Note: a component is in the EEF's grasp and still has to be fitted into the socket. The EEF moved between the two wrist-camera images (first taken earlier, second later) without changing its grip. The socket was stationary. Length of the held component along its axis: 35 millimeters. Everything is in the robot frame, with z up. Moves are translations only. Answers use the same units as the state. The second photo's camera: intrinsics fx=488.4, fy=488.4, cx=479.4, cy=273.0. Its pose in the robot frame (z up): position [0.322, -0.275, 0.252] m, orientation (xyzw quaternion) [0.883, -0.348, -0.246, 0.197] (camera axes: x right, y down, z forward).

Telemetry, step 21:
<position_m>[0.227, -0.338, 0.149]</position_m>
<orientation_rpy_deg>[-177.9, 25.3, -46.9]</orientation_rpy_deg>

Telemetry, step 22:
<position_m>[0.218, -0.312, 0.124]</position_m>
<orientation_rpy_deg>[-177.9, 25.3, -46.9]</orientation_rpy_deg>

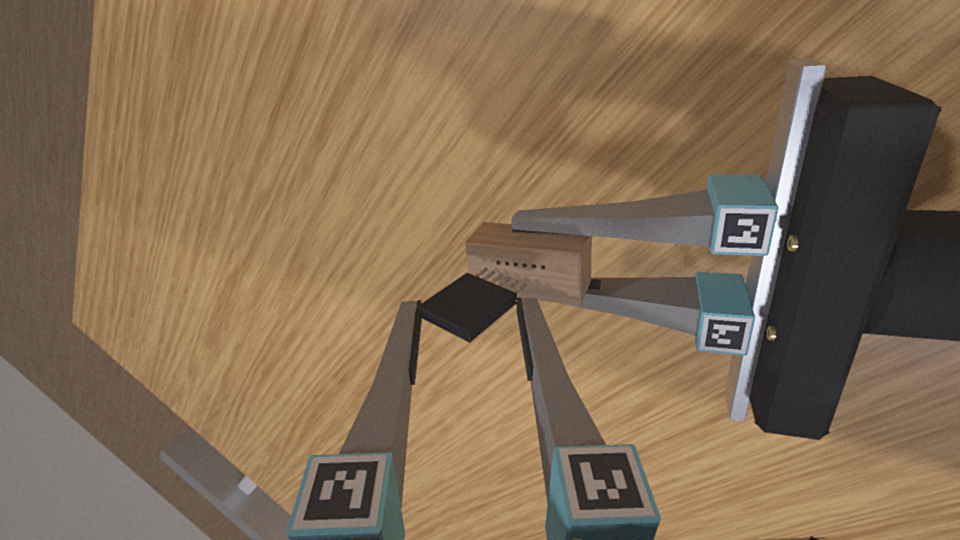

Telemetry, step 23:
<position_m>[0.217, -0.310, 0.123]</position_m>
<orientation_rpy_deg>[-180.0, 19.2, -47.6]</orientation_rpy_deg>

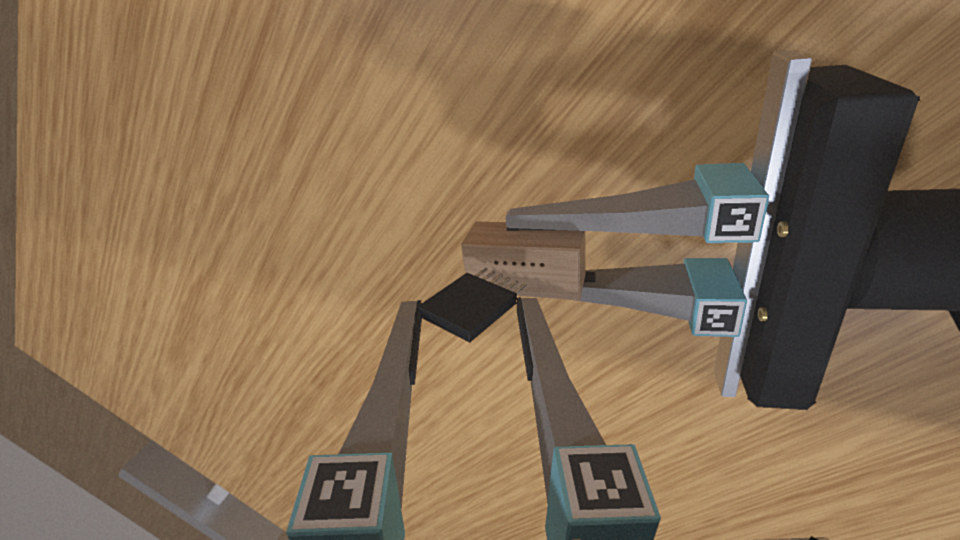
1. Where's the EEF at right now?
[0.217, -0.310, 0.123]

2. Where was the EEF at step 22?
[0.218, -0.312, 0.124]

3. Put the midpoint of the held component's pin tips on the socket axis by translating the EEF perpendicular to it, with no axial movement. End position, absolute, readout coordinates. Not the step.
[0.221, -0.311, 0.123]
